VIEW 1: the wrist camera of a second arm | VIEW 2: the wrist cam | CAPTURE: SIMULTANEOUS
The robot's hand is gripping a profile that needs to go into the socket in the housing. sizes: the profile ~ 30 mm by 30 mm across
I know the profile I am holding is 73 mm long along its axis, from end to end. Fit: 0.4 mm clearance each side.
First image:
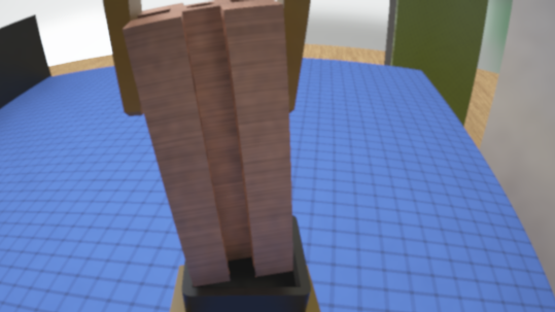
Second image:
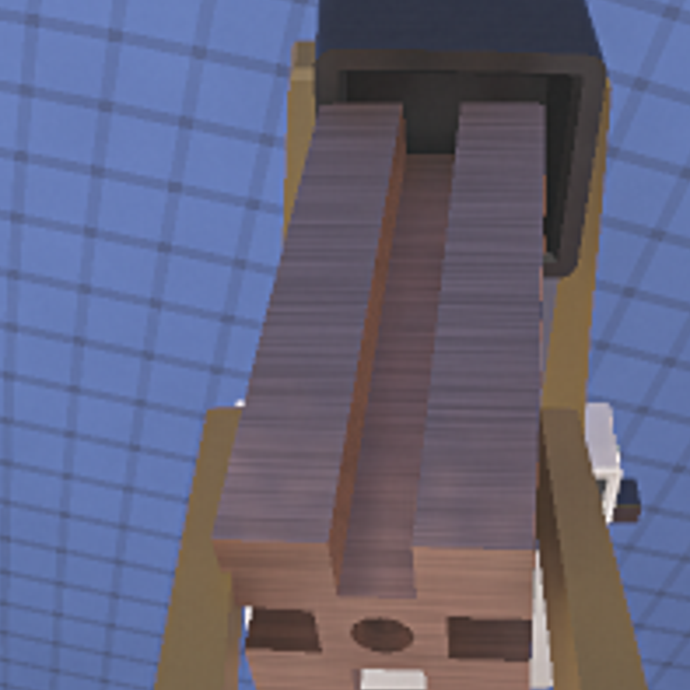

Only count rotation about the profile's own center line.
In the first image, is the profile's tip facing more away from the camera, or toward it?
away

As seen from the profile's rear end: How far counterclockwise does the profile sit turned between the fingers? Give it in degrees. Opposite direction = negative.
6

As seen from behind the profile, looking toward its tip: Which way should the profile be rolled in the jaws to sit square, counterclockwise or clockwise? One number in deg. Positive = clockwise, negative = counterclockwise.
6
